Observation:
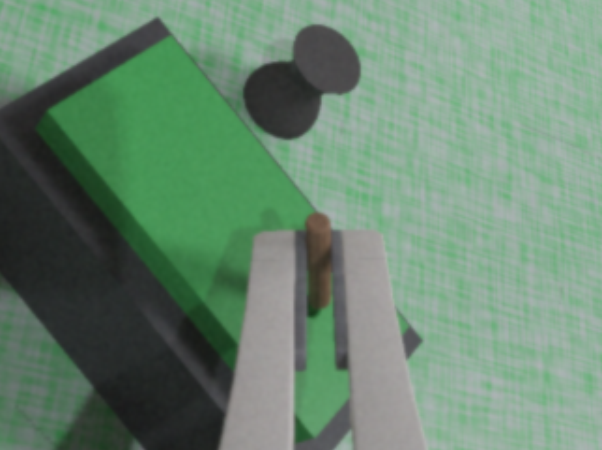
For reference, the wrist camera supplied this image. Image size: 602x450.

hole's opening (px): (309, 305)
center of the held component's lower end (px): (319, 300)
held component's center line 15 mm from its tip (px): (318, 258)
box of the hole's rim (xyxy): [299, 294, 319, 316]
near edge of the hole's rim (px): (301, 309)
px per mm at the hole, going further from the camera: 4.4
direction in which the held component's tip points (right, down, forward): [0.04, 0.62, 0.79]
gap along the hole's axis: 4 mm
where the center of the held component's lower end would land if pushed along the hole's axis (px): (309, 305)
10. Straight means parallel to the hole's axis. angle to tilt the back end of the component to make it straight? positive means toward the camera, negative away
-22°
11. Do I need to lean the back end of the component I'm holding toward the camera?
No.
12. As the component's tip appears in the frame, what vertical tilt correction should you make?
Tip tilted up
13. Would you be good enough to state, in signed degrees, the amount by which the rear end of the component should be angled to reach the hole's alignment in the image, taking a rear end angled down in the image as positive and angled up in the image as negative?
+25°
